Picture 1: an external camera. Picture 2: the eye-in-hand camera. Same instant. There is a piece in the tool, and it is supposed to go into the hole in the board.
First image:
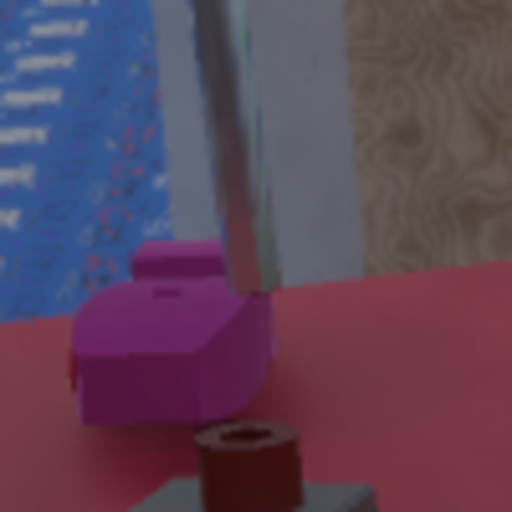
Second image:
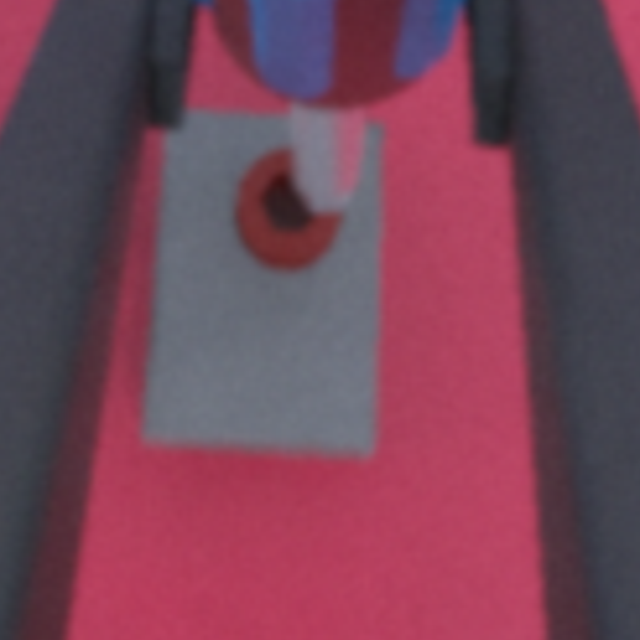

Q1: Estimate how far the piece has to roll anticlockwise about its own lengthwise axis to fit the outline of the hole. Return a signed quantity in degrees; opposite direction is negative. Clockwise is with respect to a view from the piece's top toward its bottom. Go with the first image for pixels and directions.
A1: -6.4
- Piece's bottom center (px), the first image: [255, 290]
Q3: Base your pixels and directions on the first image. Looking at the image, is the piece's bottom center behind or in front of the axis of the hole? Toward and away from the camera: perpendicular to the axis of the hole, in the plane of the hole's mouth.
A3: In front
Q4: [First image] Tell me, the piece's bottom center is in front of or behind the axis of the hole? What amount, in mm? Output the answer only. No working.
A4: 2.2 mm in front
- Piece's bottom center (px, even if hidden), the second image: [325, 183]
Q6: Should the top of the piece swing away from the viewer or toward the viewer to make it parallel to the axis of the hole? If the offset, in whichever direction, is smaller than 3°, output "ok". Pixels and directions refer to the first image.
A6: ok
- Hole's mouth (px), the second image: [290, 202]
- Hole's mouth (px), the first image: [246, 435]
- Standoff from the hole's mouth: 19.0 mm
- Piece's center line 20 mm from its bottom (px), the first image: [234, 134]
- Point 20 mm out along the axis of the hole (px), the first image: [233, 280]
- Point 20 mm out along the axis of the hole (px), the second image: [297, 168]
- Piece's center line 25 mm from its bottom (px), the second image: [327, 134]
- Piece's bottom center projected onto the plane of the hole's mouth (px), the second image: [316, 214]
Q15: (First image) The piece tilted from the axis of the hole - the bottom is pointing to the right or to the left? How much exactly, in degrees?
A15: 2.5° right
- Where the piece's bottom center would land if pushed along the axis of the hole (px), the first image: [267, 438]
